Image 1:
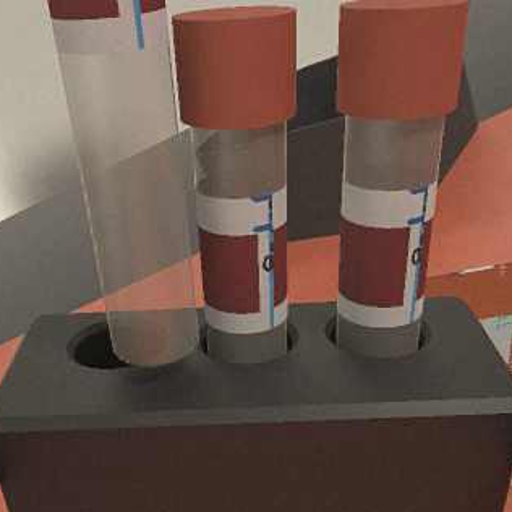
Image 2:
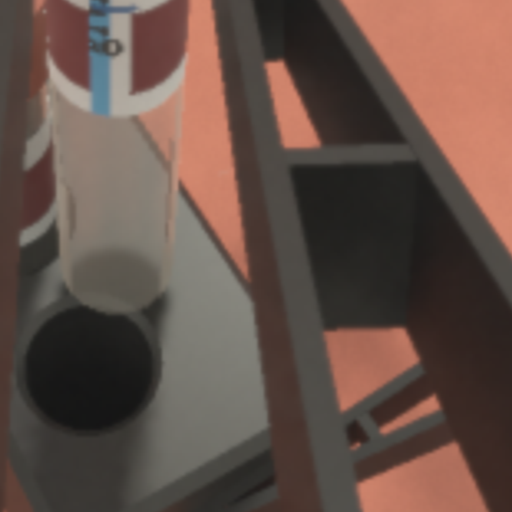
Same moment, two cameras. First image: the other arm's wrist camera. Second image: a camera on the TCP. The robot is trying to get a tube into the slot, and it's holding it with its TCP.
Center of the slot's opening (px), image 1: (118, 341)
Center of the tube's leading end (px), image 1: (156, 346)
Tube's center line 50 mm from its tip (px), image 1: (114, 49)
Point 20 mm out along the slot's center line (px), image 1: (103, 247)
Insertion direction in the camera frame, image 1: [0.06, 0.83, 0.55]
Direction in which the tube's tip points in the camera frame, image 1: [0.07, 0.82, 0.57]
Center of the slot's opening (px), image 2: (88, 361)
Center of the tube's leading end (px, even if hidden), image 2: (116, 264)
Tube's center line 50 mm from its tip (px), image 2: (117, 62)
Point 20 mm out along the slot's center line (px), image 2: (82, 296)
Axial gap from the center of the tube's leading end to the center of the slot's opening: 4.1 mm
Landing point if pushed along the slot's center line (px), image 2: (117, 277)
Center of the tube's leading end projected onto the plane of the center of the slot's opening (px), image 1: (159, 365)
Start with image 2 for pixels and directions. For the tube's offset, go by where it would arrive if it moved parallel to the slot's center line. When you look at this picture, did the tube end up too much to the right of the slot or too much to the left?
right
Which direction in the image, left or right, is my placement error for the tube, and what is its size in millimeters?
Right, 5.0 mm
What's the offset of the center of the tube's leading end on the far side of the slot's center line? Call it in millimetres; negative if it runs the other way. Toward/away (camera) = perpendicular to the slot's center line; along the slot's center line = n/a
12.3
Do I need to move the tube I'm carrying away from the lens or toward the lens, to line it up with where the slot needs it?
I need to move it toward the lens.
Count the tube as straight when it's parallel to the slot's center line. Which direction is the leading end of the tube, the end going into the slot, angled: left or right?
left
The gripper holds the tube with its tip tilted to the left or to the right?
The tip is tilted to the left.
